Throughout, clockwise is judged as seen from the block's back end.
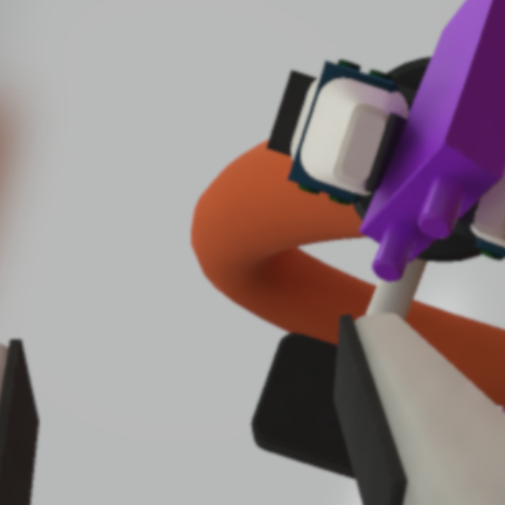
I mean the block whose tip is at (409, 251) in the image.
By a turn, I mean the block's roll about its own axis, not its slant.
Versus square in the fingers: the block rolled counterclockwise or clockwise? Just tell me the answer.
Counterclockwise
